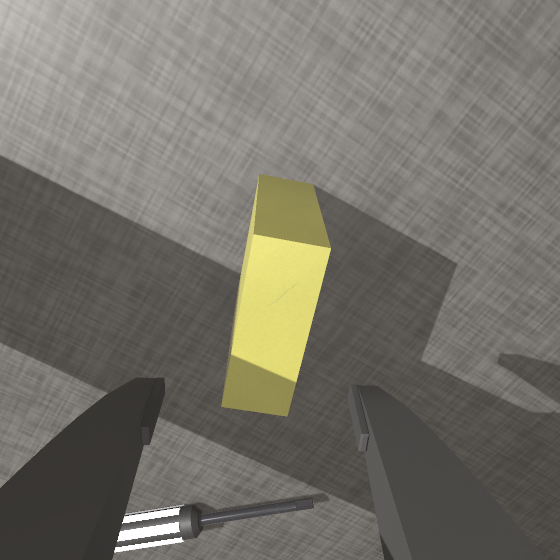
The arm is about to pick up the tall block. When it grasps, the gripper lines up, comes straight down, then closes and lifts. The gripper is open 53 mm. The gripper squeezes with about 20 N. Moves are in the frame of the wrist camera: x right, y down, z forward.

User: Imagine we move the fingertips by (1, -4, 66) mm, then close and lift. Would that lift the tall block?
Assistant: Yes.

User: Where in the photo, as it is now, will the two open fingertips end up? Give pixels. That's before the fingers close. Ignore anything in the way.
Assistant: (203, 343) and (329, 347)
